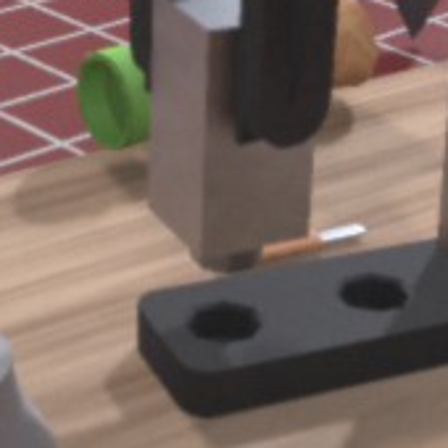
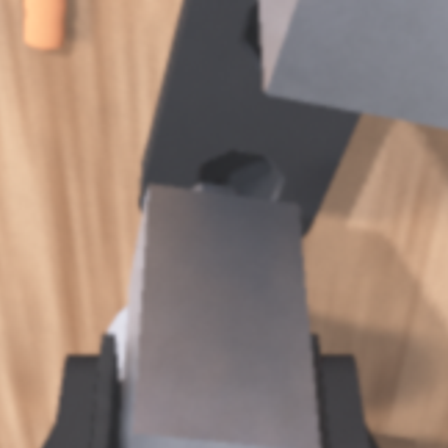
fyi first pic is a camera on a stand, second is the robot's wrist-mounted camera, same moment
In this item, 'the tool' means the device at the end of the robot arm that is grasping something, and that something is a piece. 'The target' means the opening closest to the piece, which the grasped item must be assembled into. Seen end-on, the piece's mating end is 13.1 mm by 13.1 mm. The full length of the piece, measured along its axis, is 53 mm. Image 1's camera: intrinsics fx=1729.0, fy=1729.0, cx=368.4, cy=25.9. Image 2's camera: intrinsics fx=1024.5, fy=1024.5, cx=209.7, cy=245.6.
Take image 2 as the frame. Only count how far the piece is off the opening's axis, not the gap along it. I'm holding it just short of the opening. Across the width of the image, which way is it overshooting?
To the left.

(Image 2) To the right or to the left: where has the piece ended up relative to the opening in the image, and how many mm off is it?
To the left, 4.9 mm

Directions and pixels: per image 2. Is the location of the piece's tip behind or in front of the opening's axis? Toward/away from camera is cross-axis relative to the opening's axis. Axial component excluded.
in front
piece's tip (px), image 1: (226, 257)
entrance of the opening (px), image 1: (224, 321)
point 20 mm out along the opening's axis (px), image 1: (228, 229)
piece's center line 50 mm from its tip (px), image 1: (235, 17)
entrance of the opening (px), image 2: (238, 184)
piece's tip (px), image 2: (210, 211)
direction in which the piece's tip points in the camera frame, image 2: [0.00, -0.72, 0.69]
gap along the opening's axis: 10.7 mm
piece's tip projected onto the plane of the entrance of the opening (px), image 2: (210, 169)
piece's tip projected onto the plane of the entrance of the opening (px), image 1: (224, 305)
